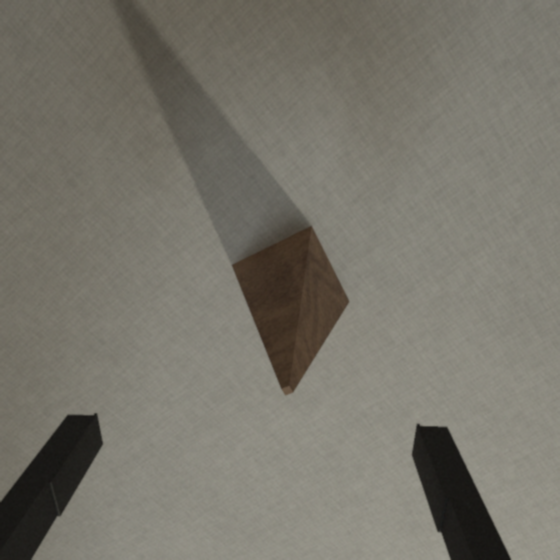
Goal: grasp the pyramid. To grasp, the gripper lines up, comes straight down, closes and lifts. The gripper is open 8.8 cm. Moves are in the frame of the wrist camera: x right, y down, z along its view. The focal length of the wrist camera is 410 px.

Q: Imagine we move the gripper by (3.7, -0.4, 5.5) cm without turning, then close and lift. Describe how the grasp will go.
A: A finger catches its edge, and pushes it aside.
